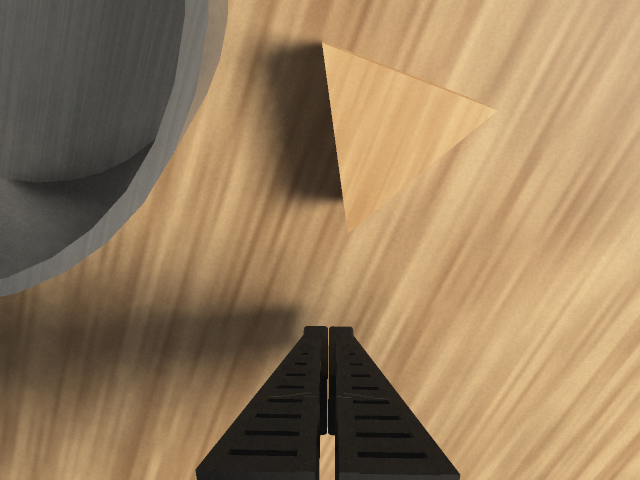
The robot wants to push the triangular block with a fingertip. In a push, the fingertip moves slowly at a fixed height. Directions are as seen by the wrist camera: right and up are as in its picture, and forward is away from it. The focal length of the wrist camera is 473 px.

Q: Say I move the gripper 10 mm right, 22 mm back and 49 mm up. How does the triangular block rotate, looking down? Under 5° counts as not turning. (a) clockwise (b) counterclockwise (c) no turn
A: a

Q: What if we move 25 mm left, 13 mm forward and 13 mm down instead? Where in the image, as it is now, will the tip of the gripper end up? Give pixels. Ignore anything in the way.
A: [250, 384]

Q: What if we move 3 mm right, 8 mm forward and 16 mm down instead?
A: [338, 401]

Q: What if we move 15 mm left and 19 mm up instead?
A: [276, 290]
